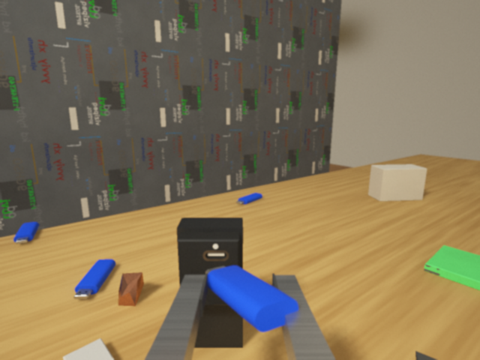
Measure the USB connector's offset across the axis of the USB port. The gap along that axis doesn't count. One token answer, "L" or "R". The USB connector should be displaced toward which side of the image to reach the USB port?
L

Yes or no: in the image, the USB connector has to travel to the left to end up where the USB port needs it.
Yes

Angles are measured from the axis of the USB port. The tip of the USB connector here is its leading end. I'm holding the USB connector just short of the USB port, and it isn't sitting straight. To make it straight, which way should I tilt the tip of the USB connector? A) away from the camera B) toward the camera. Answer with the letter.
B

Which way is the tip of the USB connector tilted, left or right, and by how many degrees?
Left, 26 degrees

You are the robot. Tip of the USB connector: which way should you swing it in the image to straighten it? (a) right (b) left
a
